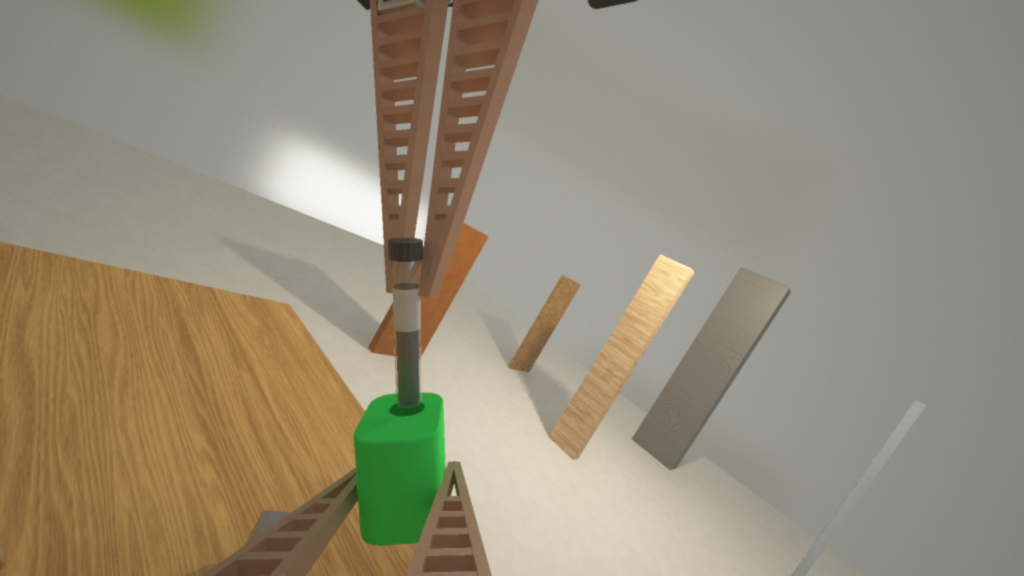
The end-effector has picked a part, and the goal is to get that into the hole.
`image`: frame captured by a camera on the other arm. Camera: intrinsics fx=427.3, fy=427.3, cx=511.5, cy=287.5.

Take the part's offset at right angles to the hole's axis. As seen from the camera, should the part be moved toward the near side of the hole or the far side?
near

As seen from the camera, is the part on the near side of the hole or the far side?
far

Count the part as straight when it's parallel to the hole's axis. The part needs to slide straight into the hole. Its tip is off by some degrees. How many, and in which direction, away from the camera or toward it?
6.4 degrees, away from the camera.

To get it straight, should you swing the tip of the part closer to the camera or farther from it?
closer

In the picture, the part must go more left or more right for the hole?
More left
